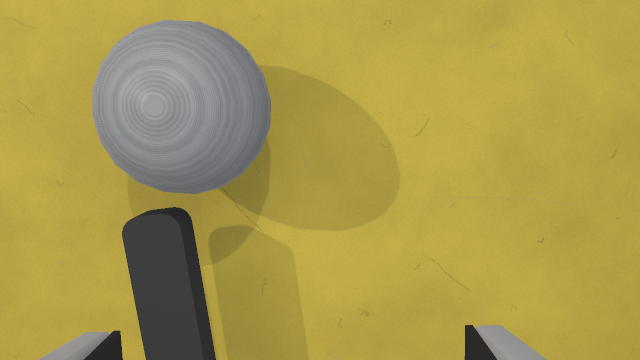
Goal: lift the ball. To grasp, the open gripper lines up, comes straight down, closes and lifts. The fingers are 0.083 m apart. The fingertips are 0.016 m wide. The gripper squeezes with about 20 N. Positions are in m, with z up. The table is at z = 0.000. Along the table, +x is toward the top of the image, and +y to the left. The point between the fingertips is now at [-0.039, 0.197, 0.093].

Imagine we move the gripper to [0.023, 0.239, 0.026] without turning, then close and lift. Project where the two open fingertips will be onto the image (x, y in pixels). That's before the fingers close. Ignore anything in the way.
[82, 112] and [302, 106]

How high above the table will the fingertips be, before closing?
0.026 m

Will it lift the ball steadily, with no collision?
Yes

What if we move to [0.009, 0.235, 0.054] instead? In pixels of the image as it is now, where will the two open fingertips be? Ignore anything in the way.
[50, 155] and [310, 148]
